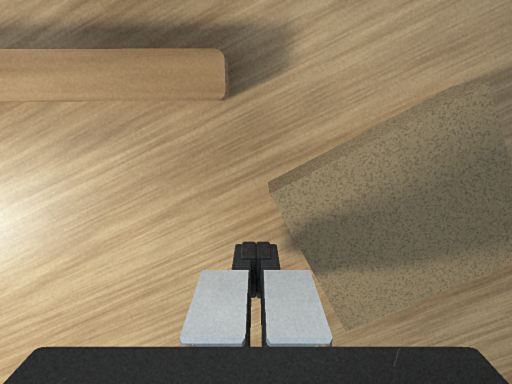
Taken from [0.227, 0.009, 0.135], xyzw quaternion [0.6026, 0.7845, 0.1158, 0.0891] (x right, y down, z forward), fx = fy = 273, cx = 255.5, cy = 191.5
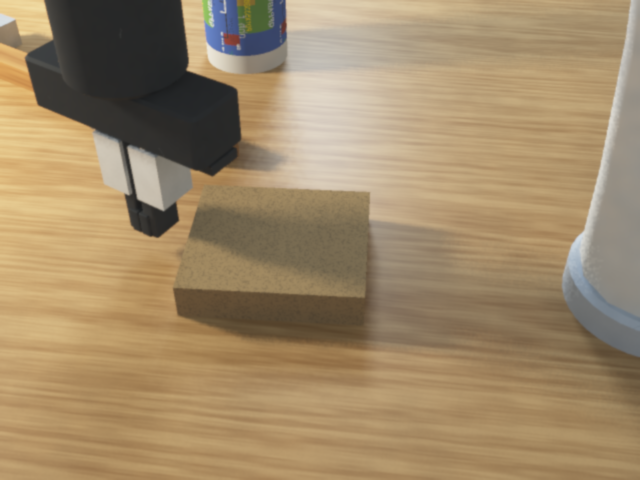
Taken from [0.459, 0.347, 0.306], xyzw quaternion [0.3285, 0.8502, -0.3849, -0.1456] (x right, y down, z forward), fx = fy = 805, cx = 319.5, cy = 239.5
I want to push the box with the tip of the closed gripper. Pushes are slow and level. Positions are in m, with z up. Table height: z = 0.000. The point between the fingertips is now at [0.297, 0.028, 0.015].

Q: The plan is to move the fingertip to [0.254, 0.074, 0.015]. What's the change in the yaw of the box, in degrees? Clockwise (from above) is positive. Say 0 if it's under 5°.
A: 20

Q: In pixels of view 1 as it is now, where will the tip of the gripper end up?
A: [374, 204]

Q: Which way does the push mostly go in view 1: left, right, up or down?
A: right
